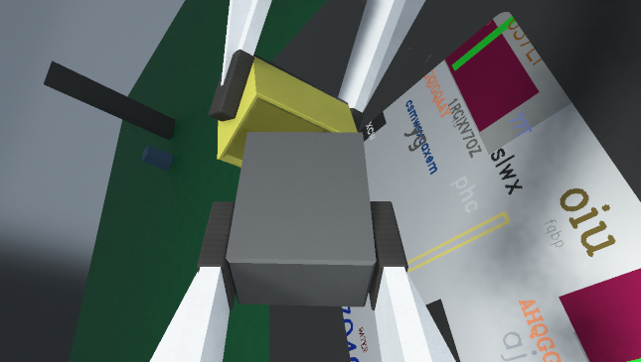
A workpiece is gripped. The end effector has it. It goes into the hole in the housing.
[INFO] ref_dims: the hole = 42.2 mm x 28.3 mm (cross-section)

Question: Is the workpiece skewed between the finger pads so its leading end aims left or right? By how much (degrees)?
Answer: 2 deg right

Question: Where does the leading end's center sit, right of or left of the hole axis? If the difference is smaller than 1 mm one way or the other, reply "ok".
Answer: Right

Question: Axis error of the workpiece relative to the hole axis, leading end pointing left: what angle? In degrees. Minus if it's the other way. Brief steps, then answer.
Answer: Leading end at (304, 157)
50 mm back along its center line: (300, 283)
If it were straight, that would be at (327, 280)
The difference has a component of 26.9 px left
At about 3.75 px/mm, that's 26.9 / 3.75 = 7.2 mm
Its tail end leans asin(7.2 / 50) = 8° that way, so its leading end points right
Answer: -8

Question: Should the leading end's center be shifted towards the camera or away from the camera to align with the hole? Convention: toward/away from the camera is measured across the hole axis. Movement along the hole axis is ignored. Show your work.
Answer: Leading end at (304, 157), hole at (289, 150)
Gap along the axis ≈ 23.5 mm
Pushed straight in, it lands at (297, 117)
Its miss has a component of 31.4 px towards the camera
Scale that way ≈ 2.07 px/mm
Offset = 31.4 / 2.07 = 15.2 mm
Answer: Away

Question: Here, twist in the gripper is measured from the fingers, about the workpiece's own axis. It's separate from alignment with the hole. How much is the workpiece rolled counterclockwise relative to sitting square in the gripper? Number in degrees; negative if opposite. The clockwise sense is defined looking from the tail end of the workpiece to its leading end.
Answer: 0

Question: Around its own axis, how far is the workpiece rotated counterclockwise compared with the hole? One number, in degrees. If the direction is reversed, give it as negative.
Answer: +33

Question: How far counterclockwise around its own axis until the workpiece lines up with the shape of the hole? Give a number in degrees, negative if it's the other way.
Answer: -33
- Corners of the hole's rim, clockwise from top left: (259, 102), (350, 144), (312, 189), (227, 156)
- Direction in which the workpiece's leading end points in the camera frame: [0.04, -0.79, 0.61]
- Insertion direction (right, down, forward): [-0.10, -0.78, 0.62]
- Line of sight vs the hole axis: 40 deg
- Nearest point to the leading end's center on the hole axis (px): (295, 191)
